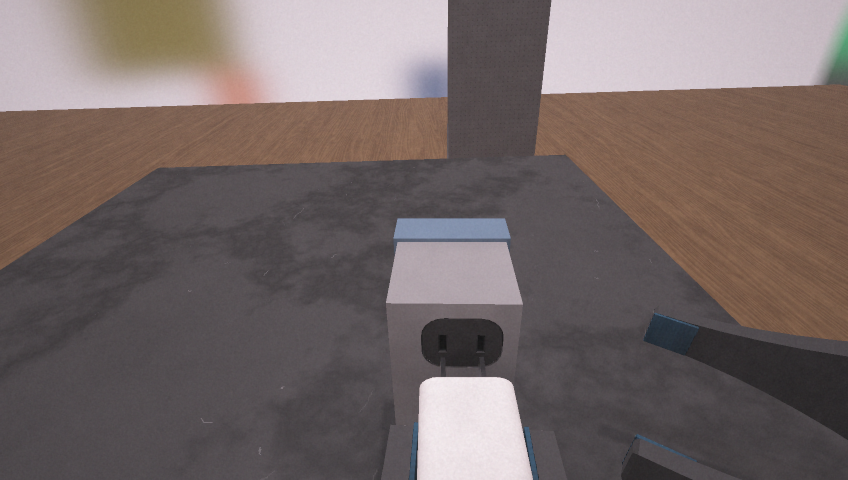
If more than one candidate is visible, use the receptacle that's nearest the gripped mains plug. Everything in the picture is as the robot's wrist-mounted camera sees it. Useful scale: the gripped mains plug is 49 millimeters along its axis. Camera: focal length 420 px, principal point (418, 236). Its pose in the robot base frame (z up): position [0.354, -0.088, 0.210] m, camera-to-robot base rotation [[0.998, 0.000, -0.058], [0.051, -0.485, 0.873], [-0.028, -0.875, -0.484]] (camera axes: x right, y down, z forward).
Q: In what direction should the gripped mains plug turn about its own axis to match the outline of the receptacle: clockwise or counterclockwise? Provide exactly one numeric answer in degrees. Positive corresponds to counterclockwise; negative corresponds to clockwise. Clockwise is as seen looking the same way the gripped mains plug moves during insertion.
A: 0.0

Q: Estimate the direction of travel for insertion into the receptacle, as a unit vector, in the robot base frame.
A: [0.00, 1.00, 0.00]

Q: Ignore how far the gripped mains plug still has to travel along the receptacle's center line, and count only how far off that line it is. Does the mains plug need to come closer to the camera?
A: Yes.

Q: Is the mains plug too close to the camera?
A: No.

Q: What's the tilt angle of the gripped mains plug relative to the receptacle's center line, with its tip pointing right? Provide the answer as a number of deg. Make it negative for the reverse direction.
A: -1.4

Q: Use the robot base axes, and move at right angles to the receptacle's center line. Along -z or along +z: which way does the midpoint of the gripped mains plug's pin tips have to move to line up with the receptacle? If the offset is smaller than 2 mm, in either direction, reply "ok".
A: +z

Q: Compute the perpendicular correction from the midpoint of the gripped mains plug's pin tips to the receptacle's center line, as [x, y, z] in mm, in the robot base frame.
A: [-0.1, 0.0, 6.4]

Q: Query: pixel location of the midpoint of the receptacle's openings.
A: (461, 343)

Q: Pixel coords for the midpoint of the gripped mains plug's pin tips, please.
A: (461, 363)

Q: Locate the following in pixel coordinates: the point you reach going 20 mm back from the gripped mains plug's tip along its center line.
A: (466, 415)

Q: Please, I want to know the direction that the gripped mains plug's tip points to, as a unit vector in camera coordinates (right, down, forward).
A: [0.02, -0.50, 0.87]

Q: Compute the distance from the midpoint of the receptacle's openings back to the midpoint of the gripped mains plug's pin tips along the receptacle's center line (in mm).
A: 2.4 mm

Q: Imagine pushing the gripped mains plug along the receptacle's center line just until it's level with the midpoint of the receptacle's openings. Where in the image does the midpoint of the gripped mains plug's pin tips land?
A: (461, 358)

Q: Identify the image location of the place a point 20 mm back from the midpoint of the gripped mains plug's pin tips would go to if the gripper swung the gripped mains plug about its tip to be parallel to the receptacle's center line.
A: (464, 414)
